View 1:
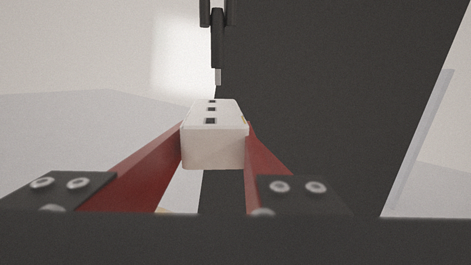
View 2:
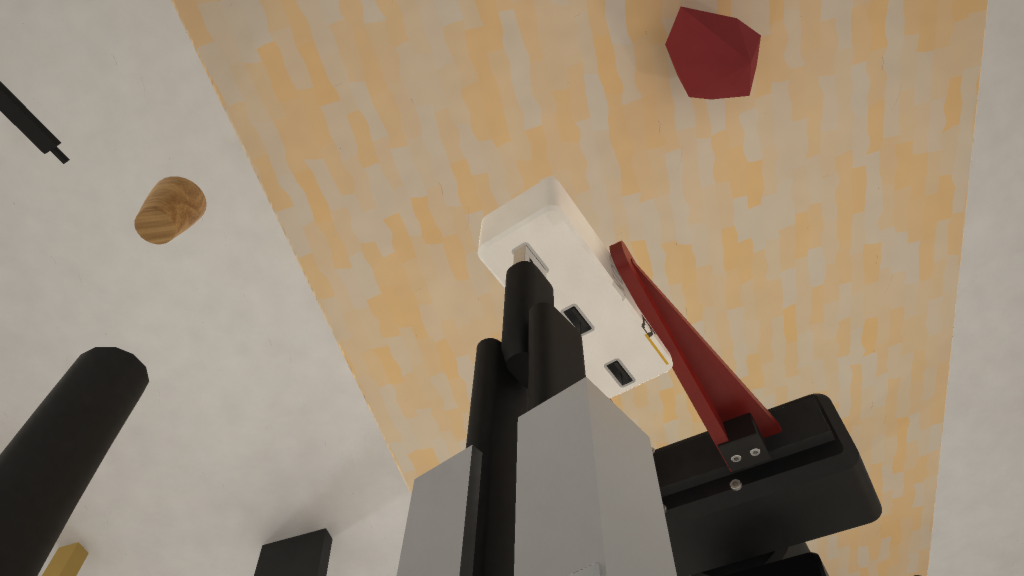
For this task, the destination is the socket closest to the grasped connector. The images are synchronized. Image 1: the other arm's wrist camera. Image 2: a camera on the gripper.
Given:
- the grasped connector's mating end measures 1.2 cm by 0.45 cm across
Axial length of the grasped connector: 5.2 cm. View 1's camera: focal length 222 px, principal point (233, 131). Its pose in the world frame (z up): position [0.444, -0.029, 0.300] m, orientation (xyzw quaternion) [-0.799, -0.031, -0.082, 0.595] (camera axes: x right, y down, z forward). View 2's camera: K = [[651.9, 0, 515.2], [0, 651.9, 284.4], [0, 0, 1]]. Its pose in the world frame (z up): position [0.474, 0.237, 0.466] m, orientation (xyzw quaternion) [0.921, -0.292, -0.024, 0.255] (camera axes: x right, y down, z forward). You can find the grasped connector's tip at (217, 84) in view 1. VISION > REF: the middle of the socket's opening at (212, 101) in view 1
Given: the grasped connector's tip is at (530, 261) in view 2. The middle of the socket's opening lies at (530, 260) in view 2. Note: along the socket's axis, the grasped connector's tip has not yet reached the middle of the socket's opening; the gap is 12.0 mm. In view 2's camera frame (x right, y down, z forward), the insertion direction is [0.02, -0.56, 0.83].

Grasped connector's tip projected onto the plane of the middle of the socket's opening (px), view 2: (530, 241)

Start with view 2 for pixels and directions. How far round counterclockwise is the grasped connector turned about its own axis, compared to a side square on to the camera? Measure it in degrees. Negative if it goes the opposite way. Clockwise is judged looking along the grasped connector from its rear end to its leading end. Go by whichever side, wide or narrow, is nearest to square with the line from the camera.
34.7

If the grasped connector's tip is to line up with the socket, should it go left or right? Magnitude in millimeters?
0 mm

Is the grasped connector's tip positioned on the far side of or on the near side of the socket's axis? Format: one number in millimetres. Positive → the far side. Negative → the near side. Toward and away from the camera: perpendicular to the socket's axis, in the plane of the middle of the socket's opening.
-7

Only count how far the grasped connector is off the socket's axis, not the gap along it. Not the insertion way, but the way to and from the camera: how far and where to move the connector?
7 mm farther from the camera
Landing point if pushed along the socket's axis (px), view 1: (217, 100)
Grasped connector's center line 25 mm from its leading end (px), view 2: (529, 307)
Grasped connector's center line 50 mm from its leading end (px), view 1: (217, 12)
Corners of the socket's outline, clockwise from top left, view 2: (514, 251), (525, 244), (546, 270), (534, 276)

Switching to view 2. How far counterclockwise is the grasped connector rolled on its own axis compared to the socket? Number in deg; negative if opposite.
0.0
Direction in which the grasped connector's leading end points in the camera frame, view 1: [-0.02, 0.96, 0.29]

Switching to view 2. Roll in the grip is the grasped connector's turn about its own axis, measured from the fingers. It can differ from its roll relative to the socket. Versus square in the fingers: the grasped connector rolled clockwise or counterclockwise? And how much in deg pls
Clockwise, 5.7°
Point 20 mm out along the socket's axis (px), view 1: (212, 74)
